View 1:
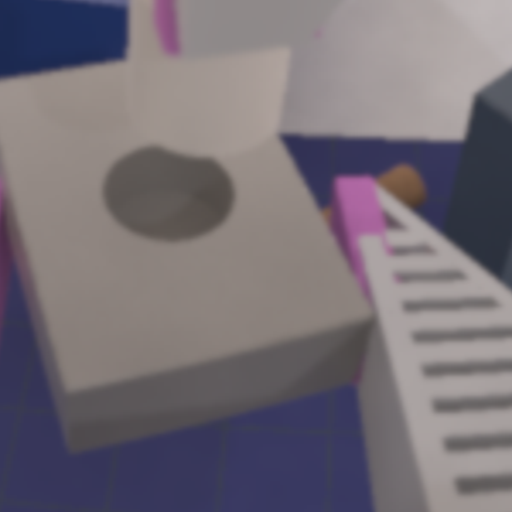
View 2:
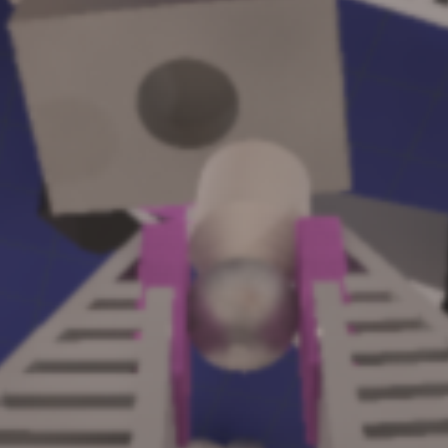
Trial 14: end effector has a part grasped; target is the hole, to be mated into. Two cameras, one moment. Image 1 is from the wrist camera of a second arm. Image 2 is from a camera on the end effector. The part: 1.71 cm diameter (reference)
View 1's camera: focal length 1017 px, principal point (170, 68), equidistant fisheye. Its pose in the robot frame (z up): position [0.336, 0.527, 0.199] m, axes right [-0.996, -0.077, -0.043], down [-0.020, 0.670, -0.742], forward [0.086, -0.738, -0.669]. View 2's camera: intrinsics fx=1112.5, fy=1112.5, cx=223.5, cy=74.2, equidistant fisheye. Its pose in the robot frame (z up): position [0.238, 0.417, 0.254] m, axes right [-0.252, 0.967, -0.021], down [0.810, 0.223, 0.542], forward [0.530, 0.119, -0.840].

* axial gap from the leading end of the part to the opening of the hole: 26.5 mm
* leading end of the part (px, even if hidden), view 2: (255, 186)
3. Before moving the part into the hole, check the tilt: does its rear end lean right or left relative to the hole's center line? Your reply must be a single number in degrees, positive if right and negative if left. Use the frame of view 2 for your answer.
-2.4
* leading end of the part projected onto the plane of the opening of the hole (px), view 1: (188, 259)
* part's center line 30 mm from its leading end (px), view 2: (242, 307)
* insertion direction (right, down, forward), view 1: [-0.05, 0.76, 0.64]
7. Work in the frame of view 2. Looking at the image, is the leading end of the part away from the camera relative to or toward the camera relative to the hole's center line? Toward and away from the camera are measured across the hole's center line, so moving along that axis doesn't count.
toward
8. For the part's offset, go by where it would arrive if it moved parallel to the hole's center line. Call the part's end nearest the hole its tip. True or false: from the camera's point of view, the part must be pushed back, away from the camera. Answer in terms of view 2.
True
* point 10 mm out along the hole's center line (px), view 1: (172, 138)
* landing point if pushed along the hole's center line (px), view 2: (257, 104)
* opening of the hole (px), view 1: (168, 190)
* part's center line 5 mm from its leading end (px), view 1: (207, 73)
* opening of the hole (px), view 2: (187, 104)
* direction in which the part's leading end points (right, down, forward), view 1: [-0.05, 0.79, 0.61]
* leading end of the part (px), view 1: (204, 108)
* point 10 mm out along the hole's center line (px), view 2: (183, 133)
